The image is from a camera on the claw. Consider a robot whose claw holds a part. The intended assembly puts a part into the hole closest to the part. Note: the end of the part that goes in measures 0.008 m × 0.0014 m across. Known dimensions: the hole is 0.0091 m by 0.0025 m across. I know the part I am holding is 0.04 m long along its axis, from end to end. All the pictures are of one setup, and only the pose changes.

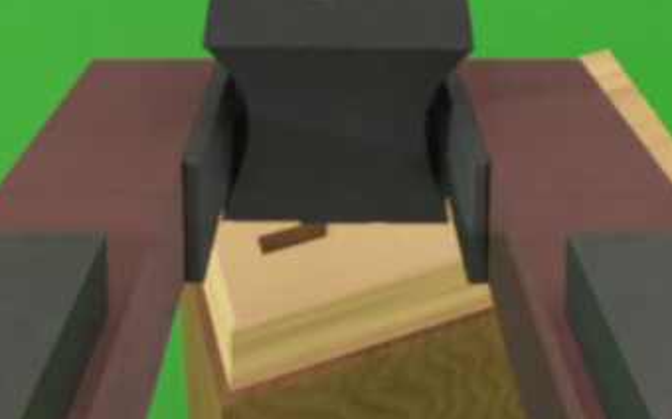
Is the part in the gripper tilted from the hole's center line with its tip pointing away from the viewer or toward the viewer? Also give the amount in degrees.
0.0°
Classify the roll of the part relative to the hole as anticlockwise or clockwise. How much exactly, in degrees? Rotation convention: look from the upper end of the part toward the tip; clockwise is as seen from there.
Clockwise, 19.7°
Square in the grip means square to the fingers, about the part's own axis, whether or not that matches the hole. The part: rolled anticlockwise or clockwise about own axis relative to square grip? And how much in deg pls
Clockwise, 0.3°
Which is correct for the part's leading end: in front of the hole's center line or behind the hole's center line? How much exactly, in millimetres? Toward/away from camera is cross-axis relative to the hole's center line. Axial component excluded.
In front, 2.5 mm
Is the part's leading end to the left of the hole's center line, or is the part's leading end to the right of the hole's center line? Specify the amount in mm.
Right, 4.3 mm

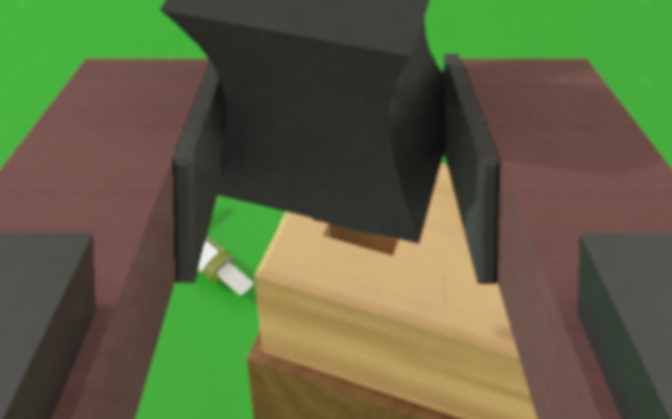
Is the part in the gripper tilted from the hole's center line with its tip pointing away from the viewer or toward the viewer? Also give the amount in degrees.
Away, 5.6°
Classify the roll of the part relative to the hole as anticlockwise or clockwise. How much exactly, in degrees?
Anticlockwise, 1.8°
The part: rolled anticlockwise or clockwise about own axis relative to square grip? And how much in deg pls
Clockwise, 17.8°
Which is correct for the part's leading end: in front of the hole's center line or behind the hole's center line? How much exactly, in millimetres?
In front, 5.7 mm
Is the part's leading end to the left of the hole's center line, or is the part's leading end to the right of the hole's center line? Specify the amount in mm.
Left, 1.6 mm

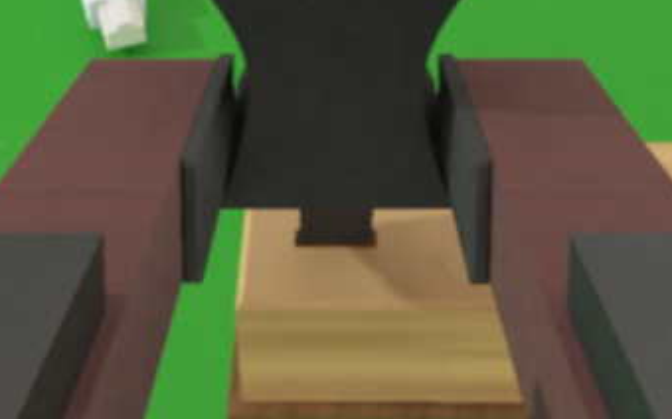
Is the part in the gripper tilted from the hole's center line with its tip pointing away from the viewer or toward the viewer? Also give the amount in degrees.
0.0°
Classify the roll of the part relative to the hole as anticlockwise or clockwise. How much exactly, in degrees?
0.0°
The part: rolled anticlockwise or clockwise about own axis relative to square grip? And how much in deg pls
0.0°
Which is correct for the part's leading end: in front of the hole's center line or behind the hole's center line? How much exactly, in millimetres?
0.0 mm
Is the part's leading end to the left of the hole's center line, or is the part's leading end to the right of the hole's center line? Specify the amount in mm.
0.0 mm

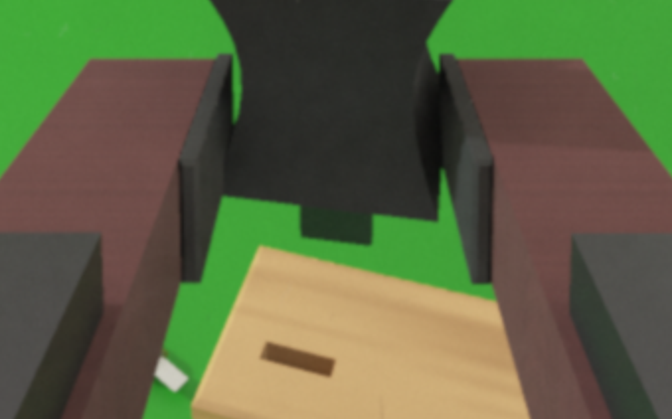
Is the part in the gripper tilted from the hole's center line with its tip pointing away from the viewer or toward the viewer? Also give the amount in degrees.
0.0°
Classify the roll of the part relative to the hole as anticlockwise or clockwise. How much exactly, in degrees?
Anticlockwise, 7.1°
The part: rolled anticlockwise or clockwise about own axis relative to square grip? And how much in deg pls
Clockwise, 8.7°
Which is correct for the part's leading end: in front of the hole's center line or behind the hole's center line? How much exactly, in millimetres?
In front, 1.0 mm
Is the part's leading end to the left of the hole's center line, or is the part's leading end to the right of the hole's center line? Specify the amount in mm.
Right, 4.7 mm
